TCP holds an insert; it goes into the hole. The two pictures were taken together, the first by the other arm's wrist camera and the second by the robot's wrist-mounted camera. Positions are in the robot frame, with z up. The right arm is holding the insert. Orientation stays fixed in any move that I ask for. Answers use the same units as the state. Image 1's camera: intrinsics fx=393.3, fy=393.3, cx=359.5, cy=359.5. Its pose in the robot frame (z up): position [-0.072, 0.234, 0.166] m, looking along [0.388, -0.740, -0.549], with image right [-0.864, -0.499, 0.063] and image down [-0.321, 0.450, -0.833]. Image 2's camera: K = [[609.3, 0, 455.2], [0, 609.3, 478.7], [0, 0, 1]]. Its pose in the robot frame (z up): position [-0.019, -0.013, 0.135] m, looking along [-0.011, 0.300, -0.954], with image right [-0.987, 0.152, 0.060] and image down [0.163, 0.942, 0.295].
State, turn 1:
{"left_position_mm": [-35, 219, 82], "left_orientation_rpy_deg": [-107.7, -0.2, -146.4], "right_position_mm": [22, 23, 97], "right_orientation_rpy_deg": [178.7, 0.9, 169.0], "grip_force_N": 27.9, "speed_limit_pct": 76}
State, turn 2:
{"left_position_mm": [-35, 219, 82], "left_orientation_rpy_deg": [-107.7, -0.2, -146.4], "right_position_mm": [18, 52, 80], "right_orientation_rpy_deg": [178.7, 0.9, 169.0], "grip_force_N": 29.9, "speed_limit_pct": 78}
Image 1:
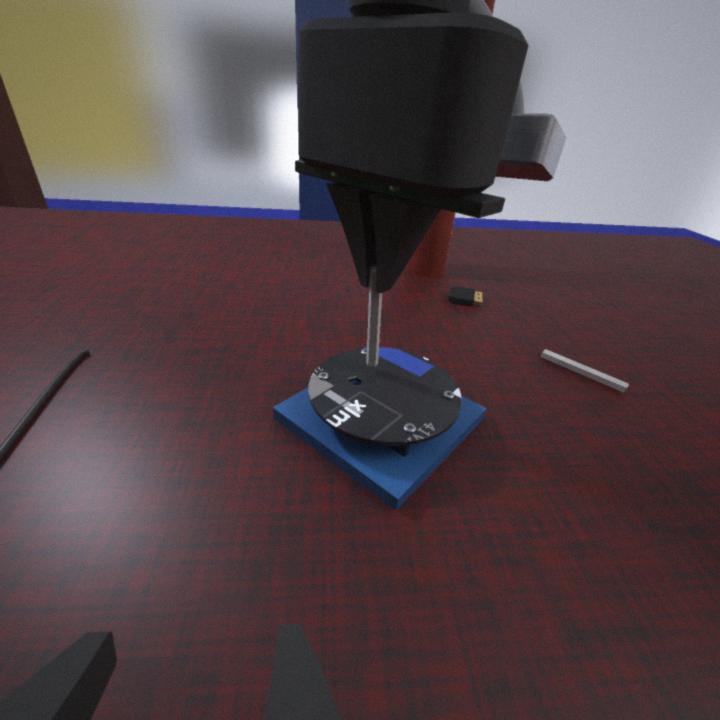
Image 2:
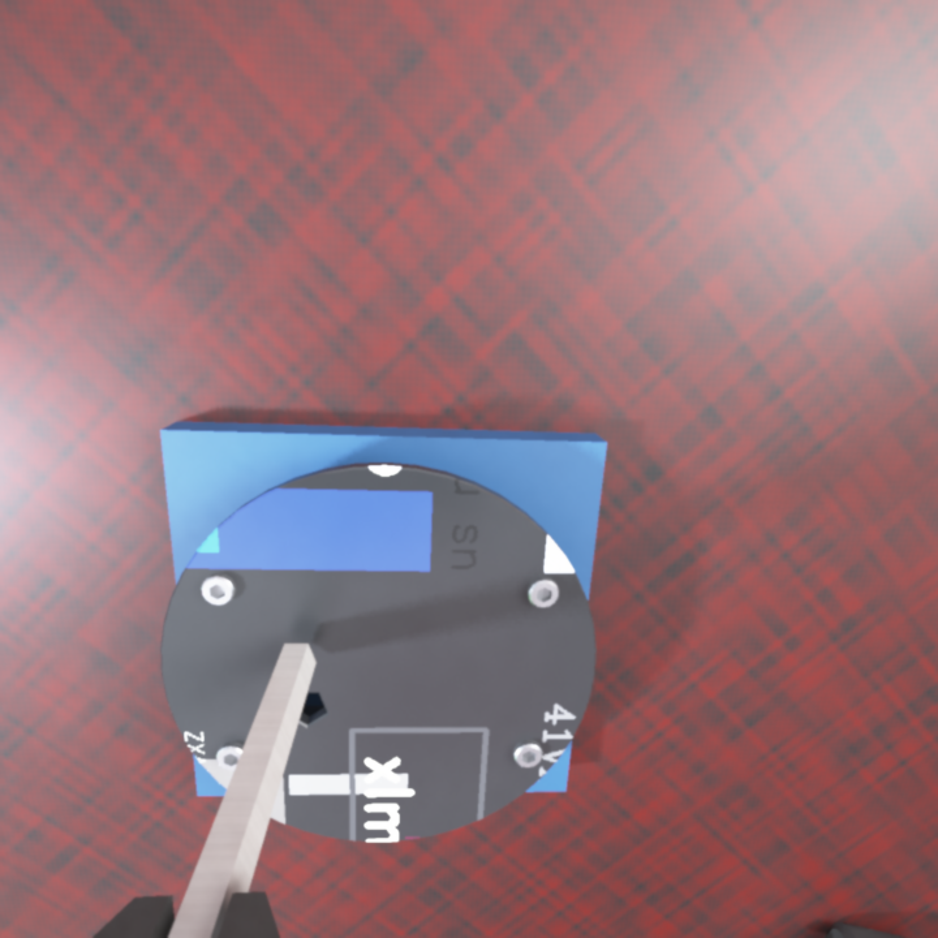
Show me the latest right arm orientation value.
[178.7, 0.9, 169.0]

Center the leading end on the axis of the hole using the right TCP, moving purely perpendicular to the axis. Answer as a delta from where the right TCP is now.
[3, 15, 0]

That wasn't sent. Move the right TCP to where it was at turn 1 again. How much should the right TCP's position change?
[4, -29, 17]
